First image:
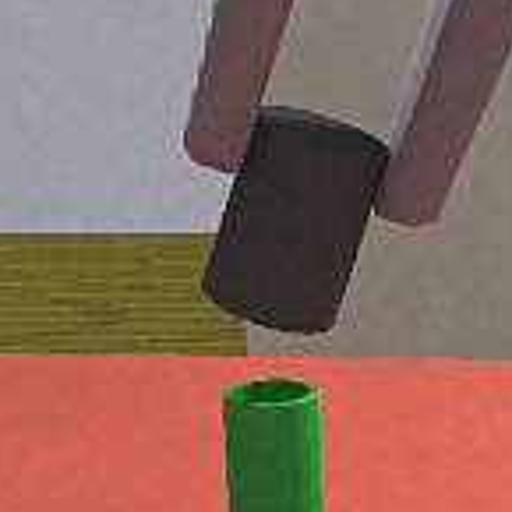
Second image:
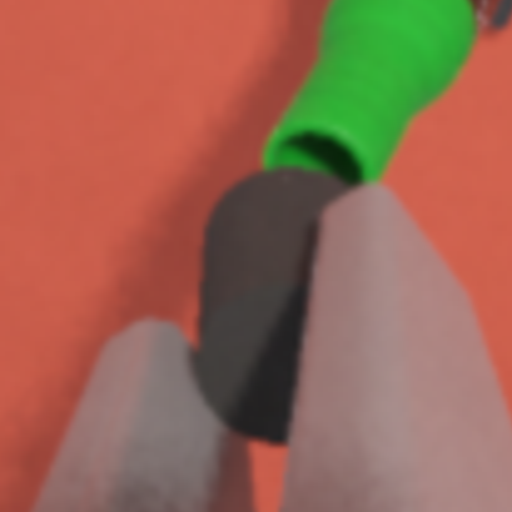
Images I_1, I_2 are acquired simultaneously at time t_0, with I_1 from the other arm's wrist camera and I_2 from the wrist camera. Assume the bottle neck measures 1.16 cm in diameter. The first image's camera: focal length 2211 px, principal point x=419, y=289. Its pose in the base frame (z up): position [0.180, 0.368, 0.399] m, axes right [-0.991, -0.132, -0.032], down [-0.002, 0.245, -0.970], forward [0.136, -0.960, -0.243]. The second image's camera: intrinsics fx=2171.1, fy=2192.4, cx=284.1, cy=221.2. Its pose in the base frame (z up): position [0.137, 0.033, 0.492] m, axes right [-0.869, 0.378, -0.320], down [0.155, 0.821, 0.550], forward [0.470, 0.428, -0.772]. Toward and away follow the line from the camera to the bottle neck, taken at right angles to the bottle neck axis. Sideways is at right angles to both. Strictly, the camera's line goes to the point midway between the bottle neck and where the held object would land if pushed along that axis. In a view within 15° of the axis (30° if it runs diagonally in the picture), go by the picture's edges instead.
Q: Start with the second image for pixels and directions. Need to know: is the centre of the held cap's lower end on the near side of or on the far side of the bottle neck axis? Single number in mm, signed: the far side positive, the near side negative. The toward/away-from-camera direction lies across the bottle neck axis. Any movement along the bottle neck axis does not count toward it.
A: 0.4

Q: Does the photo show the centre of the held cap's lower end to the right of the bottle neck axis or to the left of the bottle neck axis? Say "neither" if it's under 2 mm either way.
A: neither

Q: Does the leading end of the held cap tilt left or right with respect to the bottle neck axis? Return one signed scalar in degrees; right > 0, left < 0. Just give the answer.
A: -14

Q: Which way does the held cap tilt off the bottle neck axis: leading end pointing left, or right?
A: left

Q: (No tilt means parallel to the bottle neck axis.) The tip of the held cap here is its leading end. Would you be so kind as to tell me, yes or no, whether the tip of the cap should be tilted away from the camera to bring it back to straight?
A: No

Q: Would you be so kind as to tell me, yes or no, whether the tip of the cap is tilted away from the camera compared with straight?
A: Yes

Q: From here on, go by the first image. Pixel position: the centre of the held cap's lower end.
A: x=267, y=305

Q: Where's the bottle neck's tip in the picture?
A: x=270, y=391

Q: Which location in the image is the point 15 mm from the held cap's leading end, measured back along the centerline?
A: x=305, y=187

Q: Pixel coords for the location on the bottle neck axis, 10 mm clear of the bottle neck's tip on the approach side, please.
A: x=266, y=310

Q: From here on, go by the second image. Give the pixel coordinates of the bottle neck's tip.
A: x=317, y=173

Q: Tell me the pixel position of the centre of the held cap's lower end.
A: x=289, y=242

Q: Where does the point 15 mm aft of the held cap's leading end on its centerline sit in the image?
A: x=289, y=324

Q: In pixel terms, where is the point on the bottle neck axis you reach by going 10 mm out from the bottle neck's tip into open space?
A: x=285, y=230

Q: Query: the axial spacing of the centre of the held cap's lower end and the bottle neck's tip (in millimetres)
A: 10.8

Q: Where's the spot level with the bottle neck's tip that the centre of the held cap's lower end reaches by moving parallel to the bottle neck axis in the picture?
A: x=324, y=180

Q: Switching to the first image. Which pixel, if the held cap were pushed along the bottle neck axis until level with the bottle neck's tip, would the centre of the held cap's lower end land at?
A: x=271, y=393
